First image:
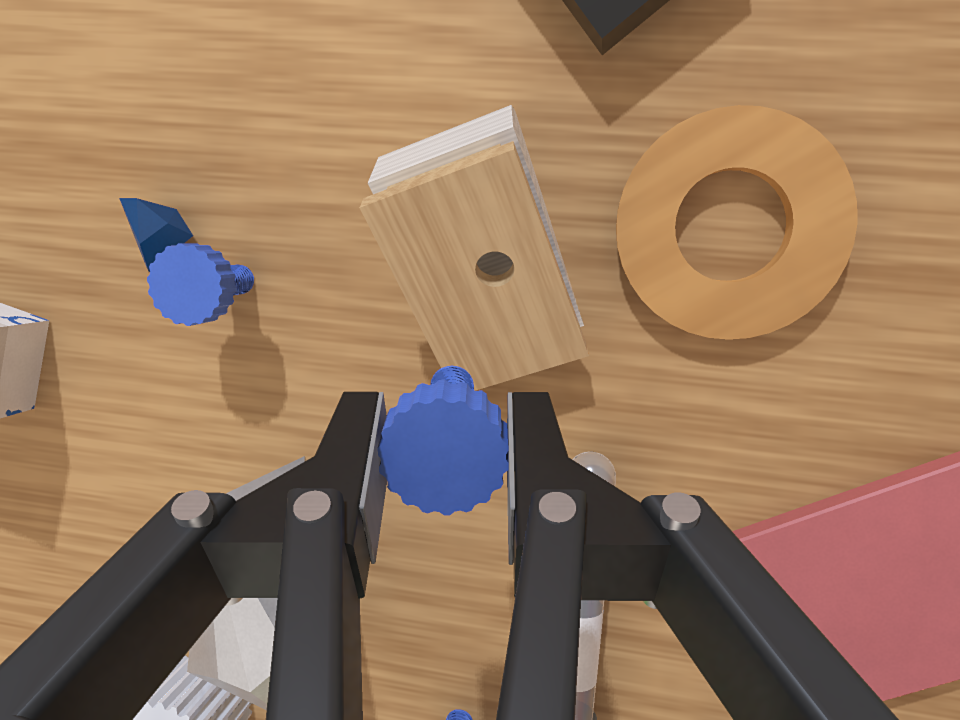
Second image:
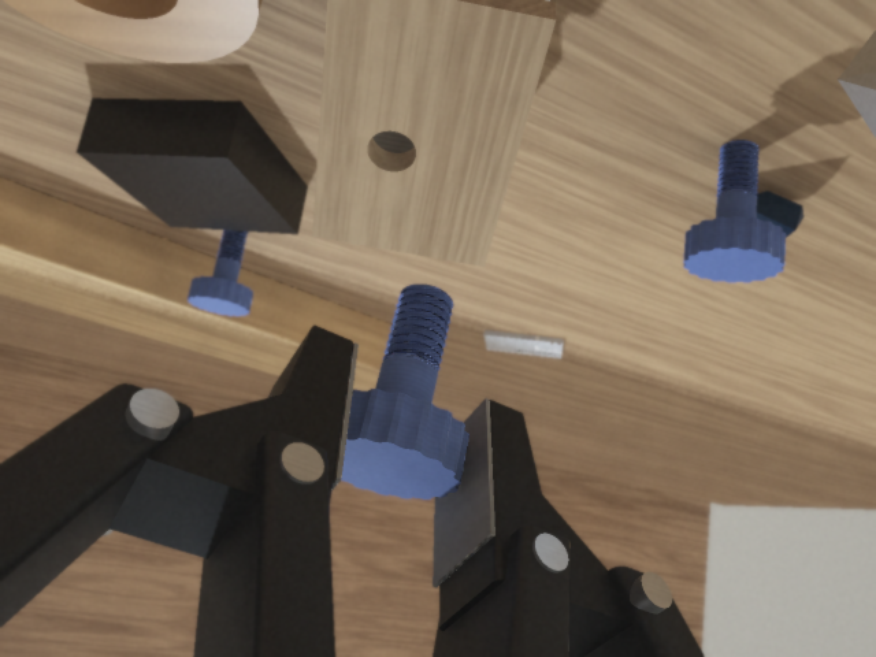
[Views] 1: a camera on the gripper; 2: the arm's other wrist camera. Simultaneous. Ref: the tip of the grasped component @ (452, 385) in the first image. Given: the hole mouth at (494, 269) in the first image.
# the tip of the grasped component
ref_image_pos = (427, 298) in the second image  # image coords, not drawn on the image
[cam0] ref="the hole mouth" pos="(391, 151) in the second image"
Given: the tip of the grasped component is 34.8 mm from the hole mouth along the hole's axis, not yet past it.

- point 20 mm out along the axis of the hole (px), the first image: (495, 316)
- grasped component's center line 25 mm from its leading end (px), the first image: (443, 454)
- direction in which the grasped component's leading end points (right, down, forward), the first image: [0.01, -0.37, 0.93]
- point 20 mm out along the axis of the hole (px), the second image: (376, 229)
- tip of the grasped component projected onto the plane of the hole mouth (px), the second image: (445, 150)
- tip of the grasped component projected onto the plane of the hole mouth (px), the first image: (459, 291)
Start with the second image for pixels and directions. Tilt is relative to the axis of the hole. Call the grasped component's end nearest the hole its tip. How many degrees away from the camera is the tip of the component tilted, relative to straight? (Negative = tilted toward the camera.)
-11.6°
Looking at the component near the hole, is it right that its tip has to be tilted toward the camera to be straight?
No
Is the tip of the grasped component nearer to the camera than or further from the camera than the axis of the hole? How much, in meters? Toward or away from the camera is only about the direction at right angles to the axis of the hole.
nearer, 0.0022 m
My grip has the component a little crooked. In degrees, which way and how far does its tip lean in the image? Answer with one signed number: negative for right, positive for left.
-4.7°
